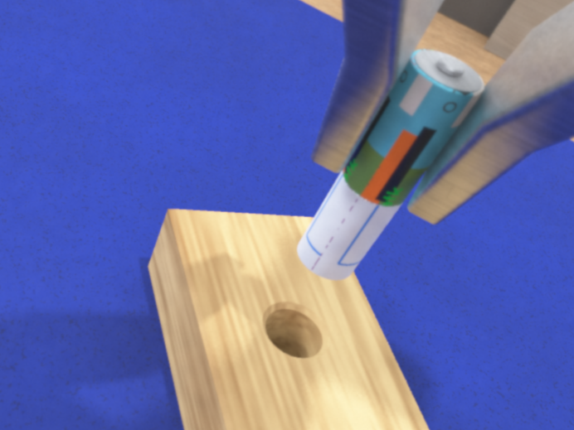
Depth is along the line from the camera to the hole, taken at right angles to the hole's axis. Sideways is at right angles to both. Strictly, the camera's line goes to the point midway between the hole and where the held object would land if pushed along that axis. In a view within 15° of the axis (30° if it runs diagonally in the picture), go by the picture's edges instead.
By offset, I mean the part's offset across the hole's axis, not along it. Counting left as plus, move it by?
-4 mm
